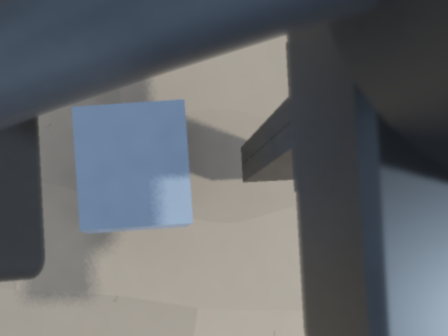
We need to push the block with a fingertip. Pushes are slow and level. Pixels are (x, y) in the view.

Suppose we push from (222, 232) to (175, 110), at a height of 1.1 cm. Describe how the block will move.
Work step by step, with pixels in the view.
In the view, it goes mostly up.
The center of mass is at (132, 170).
The push's line passes right of the center of mass.
Pushing up, right of the center of mass, turns it counterclockwise.
Answer: It slides, and turns counterclockwise by about 10° (seen from above).
